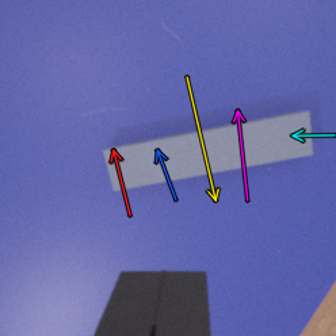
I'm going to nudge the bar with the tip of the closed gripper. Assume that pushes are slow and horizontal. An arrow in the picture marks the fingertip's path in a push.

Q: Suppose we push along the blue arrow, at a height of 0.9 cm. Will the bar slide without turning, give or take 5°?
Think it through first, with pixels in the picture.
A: The push goes from (176, 200) to (157, 150).
In the picture, it goes mostly up.
The center of mass is at (207, 151).
The push's line passes left of the center of mass.
Pushing up, left of the center of mass, turns it clockwise.
Answer: No
